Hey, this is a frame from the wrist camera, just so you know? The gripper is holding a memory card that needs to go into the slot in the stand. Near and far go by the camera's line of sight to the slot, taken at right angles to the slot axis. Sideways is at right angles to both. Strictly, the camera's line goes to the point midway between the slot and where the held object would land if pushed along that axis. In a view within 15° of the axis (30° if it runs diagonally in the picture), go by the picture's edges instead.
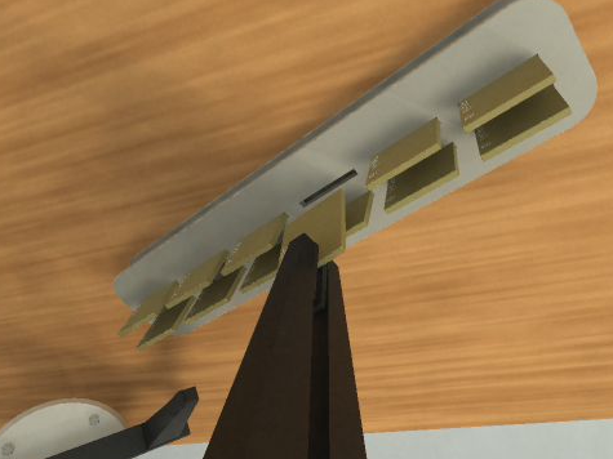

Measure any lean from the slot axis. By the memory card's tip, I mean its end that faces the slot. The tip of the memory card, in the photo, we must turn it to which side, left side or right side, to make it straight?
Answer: right
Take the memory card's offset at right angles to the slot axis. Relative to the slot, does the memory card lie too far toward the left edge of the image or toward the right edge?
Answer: It lies too far toward the left edge.
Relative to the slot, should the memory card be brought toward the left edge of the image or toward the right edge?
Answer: It should be brought toward the right edge.
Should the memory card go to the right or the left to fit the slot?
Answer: It should go to the right.
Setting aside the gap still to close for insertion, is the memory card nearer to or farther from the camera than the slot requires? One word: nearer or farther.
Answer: farther
